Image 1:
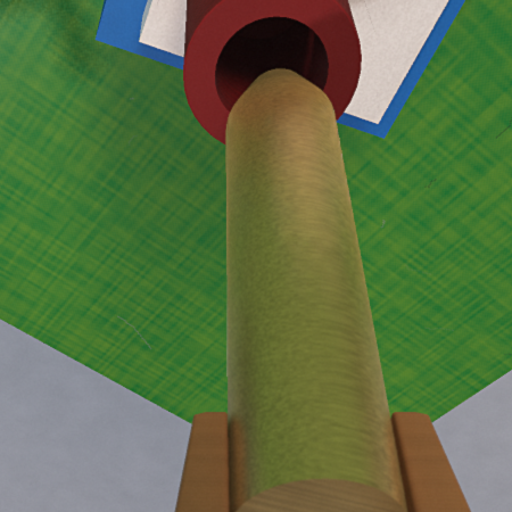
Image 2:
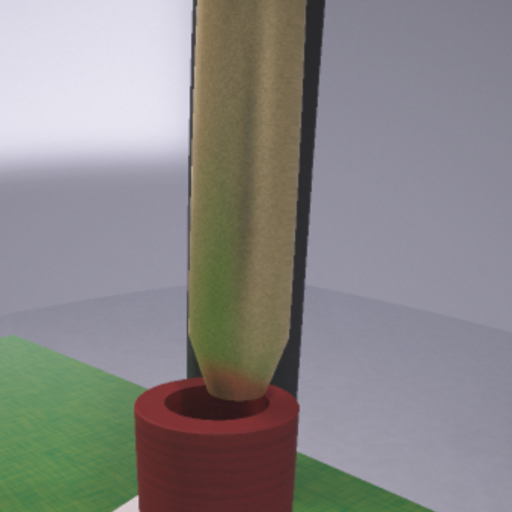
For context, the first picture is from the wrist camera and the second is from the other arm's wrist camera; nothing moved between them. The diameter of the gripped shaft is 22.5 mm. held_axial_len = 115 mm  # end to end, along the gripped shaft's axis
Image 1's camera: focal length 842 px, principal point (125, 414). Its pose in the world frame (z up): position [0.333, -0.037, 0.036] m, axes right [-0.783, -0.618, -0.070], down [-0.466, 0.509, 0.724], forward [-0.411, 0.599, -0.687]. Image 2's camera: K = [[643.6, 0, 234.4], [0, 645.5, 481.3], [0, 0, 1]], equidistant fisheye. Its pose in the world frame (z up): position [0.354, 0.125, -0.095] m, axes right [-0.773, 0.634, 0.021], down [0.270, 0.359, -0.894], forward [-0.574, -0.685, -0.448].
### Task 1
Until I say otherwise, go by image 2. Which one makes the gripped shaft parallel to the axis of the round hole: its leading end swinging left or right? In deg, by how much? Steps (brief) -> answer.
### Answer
Leading end at (236, 390)
50 mm back along its center line: (245, 169)
If it were straight, that would be at (241, 169)
The difference has a component of 3.3 px right
At about 4.76 px/mm, that's 3.3 / 4.76 = 0.7 mm
Its tail end leans asin(0.7 / 50) = 1° that way, so its leading end points left
Answer: 1° right
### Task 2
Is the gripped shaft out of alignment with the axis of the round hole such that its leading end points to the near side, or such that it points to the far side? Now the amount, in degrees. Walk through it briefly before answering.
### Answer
If it were straight, the gripped shaft would be seen about 71° from end-on
It's seen about 71° from end-on
Its tail end leans 71 - 71 = 0°
Answer: 0°
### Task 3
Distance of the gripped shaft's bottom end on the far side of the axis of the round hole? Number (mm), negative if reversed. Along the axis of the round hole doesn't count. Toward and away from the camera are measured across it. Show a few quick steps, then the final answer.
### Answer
Image 2: leading end at (236, 390), round hole at (216, 401)
Image 1: leading end at (277, 98), round hole at (271, 74)
Let g be the gap along the axis, d the offset away from image 2's camera, and s the offset to the right in image 2
s ≈ 4.5 mm
In image 2 it looks 2.5 mm out along the axis: 0.94 g + 0.33 d - 0.01 s = 2.5
In image 1 it looks 0.8 mm across the axis (right is positive): 1.0 d = 0.8
Solving: g = 2.4 mm, d = 0.8 mm
Answer: 0.8
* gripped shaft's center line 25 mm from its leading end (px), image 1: (283, 159)
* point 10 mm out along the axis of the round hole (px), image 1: (273, 95)
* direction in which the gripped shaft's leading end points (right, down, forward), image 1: [0.08, -0.73, 0.67]
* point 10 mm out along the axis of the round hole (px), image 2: (217, 359)
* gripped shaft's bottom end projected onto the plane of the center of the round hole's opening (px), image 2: (236, 400)
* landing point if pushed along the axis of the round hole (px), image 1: (276, 93)
